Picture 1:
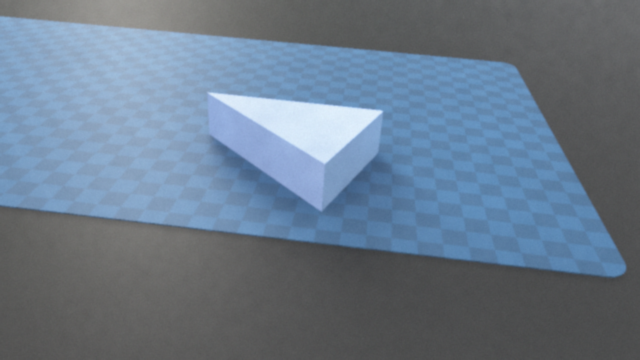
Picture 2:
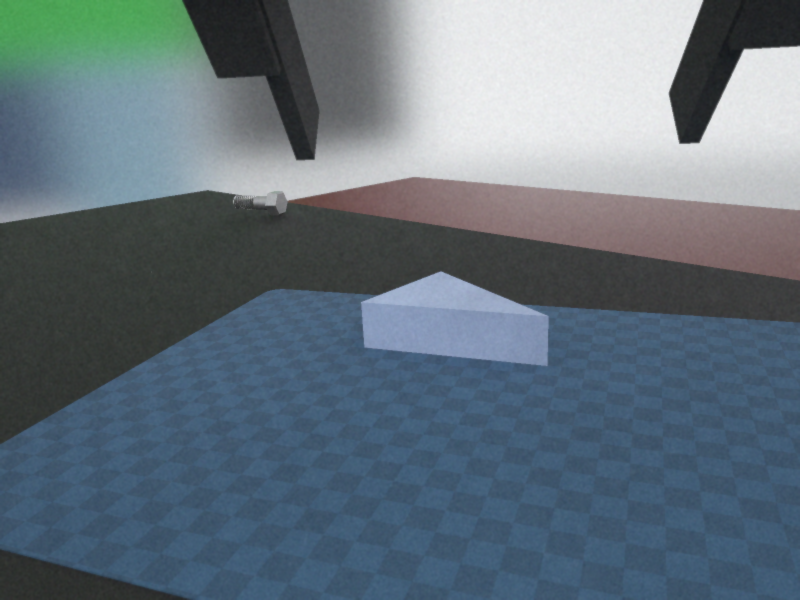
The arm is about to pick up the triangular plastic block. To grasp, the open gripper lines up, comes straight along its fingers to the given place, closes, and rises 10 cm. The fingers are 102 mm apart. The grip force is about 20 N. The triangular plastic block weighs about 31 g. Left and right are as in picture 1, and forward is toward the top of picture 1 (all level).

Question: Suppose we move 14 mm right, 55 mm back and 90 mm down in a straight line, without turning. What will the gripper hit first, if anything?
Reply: The table
